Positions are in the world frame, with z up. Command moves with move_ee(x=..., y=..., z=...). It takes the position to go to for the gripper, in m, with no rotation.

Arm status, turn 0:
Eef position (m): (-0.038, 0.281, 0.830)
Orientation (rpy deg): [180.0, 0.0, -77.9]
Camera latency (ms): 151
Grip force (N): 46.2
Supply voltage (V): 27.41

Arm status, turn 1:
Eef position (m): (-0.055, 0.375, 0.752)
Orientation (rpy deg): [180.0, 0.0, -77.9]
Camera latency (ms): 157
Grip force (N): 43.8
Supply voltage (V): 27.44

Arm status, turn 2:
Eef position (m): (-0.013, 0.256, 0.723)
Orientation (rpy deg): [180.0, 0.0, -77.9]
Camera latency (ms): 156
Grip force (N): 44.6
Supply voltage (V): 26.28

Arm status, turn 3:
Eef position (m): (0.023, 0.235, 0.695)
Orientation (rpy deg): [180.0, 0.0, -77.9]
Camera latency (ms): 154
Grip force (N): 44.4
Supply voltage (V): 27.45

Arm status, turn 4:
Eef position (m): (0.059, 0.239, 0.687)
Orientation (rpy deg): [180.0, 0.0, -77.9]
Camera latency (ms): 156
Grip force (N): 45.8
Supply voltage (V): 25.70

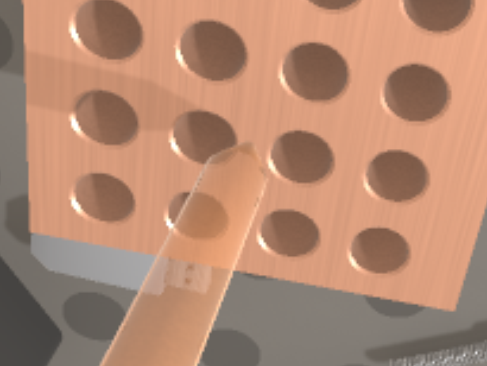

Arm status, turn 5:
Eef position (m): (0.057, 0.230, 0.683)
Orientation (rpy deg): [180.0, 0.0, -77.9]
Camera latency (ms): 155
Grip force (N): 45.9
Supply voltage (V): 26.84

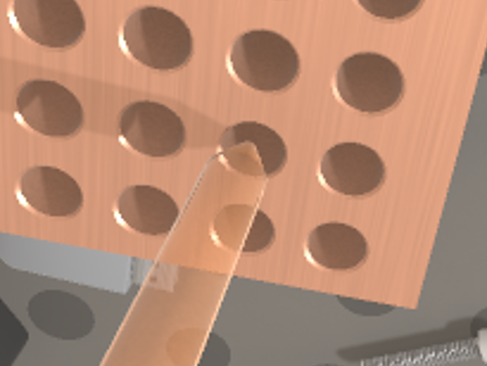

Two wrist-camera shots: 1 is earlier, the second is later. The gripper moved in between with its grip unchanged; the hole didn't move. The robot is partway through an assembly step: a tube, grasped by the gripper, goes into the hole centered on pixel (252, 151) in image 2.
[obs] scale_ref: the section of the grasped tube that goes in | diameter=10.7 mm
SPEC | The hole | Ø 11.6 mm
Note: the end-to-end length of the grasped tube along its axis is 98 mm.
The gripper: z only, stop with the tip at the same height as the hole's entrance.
move_ee(x=0.057, y=0.230, z=0.681)
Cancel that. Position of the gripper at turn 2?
(-0.013, 0.256, 0.723)
